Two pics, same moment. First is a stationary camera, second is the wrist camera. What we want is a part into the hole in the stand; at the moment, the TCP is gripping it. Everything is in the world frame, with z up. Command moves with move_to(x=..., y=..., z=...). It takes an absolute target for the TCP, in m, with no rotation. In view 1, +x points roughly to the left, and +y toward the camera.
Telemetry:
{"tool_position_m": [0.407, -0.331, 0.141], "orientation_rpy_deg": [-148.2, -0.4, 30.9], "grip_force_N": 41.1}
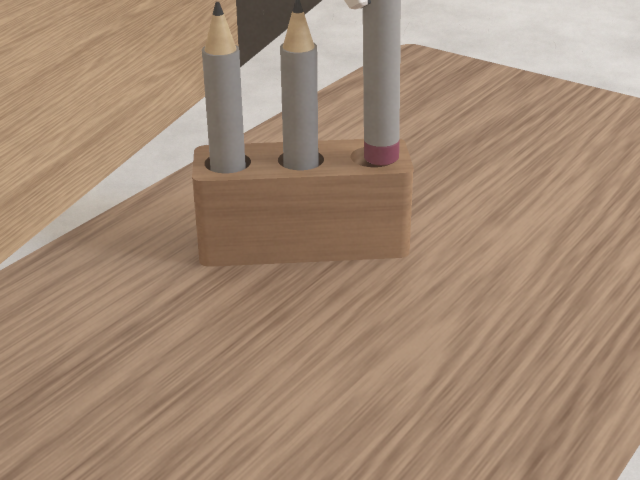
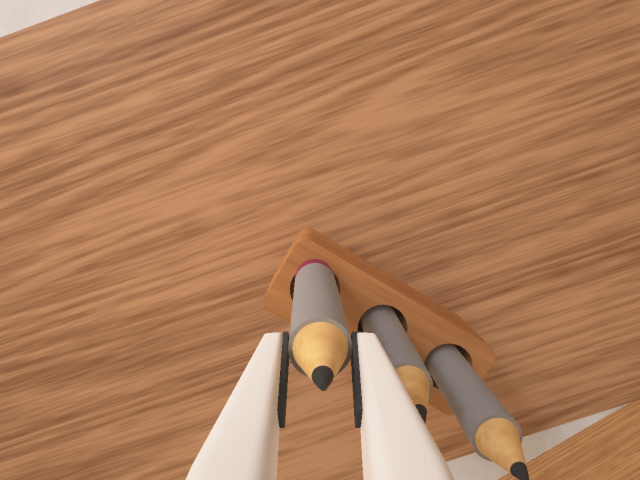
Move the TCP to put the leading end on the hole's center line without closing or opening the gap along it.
move_to(x=0.411, y=-0.337, z=0.141)
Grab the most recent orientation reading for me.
[-148.2, -0.4, 30.9]
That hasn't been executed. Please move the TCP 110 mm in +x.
move_to(x=0.517, y=-0.331, z=0.141)
